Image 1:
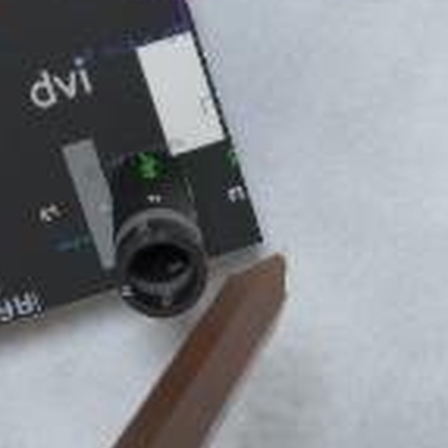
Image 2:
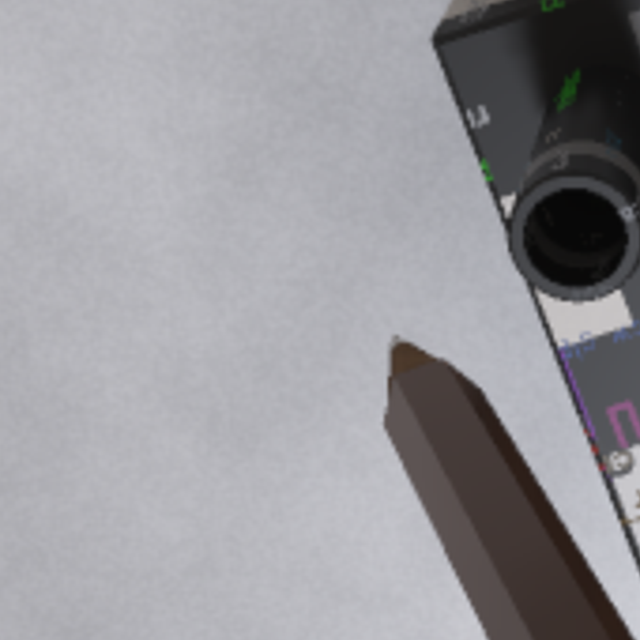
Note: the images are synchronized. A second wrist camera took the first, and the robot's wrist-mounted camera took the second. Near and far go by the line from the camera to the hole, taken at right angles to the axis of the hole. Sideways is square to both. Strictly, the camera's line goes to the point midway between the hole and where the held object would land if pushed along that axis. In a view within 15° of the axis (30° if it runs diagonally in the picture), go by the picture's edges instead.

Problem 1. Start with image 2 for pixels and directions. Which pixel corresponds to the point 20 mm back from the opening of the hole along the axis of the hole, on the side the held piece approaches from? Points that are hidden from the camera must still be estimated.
(556, 312)
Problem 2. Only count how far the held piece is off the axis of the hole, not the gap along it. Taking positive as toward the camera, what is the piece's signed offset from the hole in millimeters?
-10 mm
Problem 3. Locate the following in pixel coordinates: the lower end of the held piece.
(395, 339)
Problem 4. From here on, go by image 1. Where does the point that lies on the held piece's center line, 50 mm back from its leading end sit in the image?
(183, 414)
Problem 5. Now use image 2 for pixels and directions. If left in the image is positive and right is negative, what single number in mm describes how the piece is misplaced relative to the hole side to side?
+11 mm
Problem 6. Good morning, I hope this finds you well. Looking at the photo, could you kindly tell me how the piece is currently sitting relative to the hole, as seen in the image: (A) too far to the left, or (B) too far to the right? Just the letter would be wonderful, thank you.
A
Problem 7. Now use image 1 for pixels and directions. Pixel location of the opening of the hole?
(161, 275)
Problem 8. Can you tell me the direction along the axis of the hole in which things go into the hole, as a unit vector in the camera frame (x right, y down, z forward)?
[-0.05, -0.33, 0.94]
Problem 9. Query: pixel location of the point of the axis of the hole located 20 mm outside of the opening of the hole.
(169, 331)
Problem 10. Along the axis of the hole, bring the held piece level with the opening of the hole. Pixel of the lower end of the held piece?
(276, 230)
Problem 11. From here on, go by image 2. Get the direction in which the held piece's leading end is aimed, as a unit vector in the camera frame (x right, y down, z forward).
[-0.34, -0.30, 0.89]
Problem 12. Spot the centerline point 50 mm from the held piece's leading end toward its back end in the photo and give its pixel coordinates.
(518, 564)
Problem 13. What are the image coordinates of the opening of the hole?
(575, 238)
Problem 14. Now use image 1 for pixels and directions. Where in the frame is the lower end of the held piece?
(283, 252)
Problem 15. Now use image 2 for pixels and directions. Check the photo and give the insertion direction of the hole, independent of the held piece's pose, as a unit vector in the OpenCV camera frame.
[-0.05, -0.33, 0.94]
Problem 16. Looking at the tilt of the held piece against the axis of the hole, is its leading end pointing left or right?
Left
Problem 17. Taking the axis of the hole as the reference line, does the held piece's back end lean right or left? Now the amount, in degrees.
Right, 15 degrees
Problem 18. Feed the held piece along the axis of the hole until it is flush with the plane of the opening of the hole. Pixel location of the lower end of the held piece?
(409, 306)
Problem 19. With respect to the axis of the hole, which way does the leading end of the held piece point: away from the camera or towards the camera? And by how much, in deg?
Away, 7 degrees
